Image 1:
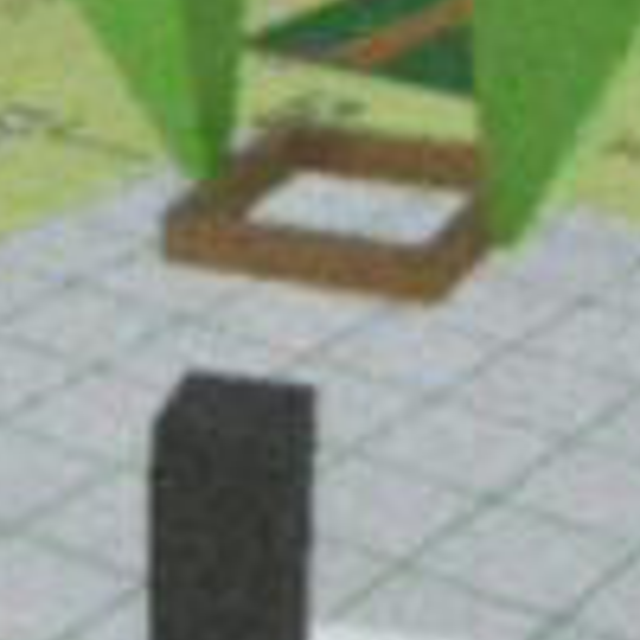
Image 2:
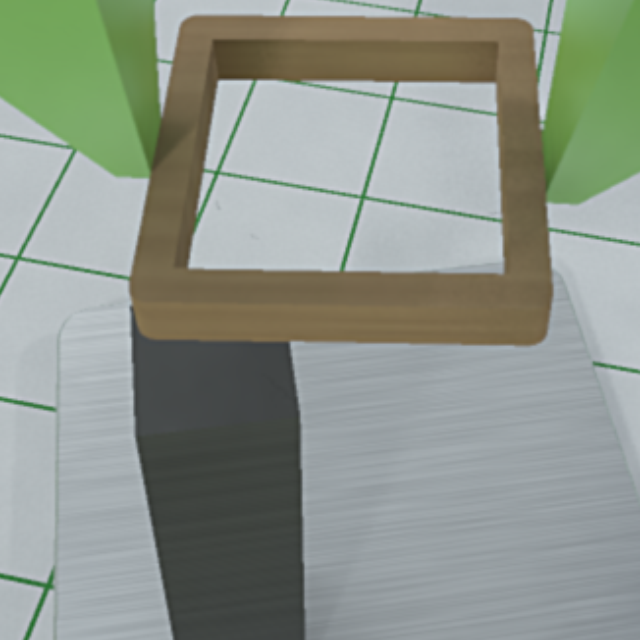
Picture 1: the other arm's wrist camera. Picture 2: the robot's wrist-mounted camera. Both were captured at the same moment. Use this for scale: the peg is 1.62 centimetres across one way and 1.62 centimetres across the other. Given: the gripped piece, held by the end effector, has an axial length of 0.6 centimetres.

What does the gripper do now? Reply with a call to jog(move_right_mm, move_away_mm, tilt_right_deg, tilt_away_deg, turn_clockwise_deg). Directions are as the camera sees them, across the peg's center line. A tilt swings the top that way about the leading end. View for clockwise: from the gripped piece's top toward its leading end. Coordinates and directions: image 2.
jog(-13.9, -0.7, 3, 3, -11)
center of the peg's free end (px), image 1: (235, 404)
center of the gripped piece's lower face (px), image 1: (356, 228)
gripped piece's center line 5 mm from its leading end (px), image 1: (355, 187)
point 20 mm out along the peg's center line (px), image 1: (238, 246)
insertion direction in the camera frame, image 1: [-0.03, 0.94, 0.33]
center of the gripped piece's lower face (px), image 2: (350, 187)
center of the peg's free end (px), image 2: (212, 358)
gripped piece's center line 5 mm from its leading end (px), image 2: (348, 150)
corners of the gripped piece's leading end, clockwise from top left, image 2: (188, 55), (528, 59), (549, 348), (135, 340)
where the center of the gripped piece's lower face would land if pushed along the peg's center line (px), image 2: (346, 346)
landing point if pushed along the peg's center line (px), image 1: (348, 420)
